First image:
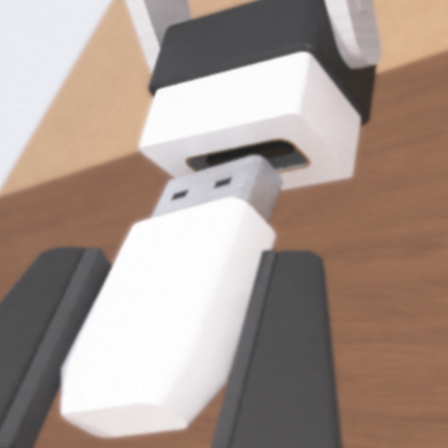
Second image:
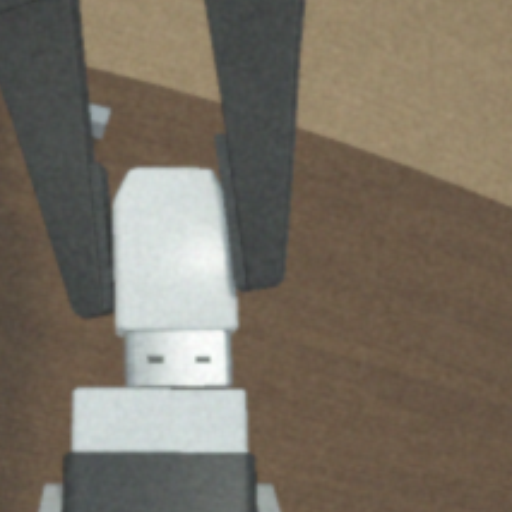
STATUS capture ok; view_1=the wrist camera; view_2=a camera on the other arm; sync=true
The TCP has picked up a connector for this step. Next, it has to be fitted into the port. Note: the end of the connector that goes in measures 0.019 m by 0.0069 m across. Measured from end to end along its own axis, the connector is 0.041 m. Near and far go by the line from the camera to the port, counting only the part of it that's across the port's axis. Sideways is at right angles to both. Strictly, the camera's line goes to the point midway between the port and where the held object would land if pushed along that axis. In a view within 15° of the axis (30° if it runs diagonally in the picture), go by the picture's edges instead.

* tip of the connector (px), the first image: (225, 182)
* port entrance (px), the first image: (247, 162)
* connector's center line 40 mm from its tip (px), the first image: (125, 416)
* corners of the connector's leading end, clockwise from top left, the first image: (164, 180), (260, 151), (287, 183), (193, 209)
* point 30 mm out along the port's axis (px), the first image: (206, 343)
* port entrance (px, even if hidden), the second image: (158, 404)
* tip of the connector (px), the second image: (178, 388)
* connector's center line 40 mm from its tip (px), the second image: (170, 178)
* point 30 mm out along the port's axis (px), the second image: (157, 254)
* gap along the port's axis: 3.0 mm
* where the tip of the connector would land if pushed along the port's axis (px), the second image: (178, 404)
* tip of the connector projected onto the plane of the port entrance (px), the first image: (229, 166)
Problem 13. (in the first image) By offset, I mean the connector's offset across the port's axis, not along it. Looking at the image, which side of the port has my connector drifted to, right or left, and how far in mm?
Left, 2.6 mm
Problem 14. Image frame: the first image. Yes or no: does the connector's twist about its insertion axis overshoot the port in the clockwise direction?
No
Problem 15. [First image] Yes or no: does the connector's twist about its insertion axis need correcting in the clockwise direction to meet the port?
Yes
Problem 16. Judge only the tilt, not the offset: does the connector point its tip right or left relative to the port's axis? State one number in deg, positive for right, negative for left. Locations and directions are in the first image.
7
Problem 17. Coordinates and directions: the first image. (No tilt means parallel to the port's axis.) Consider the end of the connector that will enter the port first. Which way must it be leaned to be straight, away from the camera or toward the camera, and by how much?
Toward the camera, 10°
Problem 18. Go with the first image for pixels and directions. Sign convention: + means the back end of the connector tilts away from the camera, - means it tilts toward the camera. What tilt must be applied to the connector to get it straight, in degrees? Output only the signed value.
+10
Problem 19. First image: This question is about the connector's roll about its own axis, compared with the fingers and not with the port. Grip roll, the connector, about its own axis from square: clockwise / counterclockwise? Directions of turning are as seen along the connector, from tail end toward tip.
counterclockwise
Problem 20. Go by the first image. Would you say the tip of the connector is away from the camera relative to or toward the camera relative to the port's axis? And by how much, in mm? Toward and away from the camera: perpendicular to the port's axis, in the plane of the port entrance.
away, 2.5 mm
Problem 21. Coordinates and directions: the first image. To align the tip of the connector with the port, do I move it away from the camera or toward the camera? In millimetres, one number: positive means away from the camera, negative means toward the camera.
-2.5
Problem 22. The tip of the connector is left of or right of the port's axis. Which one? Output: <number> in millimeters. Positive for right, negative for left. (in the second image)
3.6
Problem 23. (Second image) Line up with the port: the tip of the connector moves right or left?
left
